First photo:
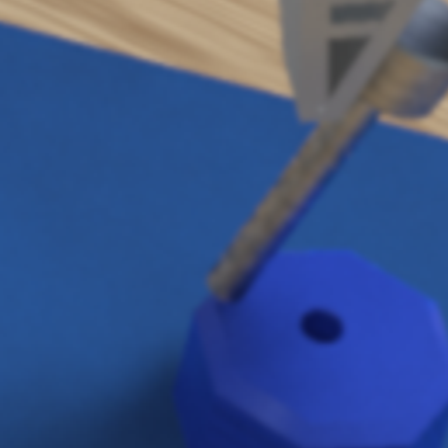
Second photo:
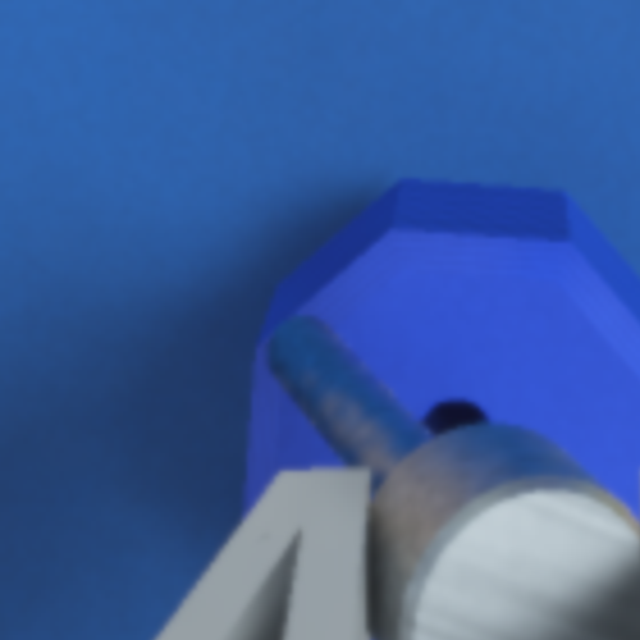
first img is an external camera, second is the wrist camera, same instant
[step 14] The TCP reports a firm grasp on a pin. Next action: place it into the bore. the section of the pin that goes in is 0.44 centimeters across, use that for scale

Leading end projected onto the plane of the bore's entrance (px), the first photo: (223, 292)
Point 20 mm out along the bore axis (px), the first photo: (359, 198)
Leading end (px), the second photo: (302, 351)
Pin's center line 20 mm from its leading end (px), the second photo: (397, 461)
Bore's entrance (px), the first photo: (321, 325)

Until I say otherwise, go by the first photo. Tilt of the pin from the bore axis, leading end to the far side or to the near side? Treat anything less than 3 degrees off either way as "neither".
Near side
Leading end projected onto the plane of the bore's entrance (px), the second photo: (303, 347)
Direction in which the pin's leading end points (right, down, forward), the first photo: [-0.40, 0.72, 0.57]

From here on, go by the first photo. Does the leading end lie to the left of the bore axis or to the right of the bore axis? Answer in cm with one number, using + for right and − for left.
-1.1

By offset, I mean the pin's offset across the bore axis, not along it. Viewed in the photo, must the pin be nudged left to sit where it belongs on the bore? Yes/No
No
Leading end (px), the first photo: (224, 287)
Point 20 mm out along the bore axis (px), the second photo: (447, 570)
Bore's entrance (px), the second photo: (455, 439)

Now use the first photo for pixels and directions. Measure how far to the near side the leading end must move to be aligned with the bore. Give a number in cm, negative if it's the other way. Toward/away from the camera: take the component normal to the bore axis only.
0.0

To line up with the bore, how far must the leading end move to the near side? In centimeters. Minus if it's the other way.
0.0

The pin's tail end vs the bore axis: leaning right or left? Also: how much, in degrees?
Right, 17 degrees

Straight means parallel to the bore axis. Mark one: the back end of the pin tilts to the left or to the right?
right
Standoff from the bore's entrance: 0.1 cm
